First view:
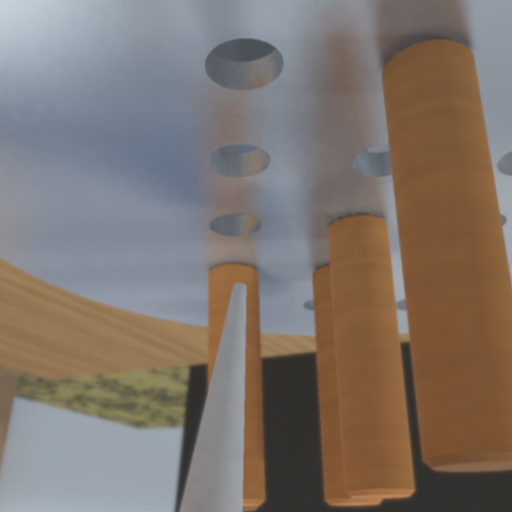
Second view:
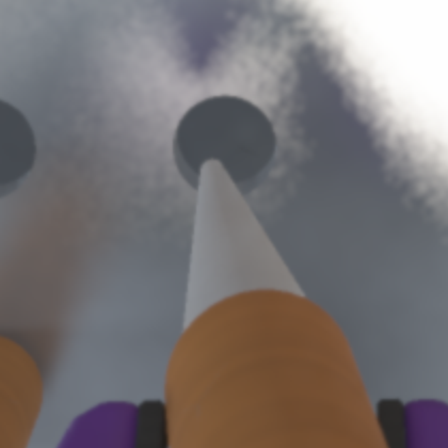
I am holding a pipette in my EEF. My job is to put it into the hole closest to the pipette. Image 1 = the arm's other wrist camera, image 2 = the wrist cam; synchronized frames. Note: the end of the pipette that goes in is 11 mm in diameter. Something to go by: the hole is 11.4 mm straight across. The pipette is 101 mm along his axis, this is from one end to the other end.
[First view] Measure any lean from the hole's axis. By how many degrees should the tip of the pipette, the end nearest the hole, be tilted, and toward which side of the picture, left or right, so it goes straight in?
8° to the left
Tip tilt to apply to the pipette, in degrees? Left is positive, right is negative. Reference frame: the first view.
+8°
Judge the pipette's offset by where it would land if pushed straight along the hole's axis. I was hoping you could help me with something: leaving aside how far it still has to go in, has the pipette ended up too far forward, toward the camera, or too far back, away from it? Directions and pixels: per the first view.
back
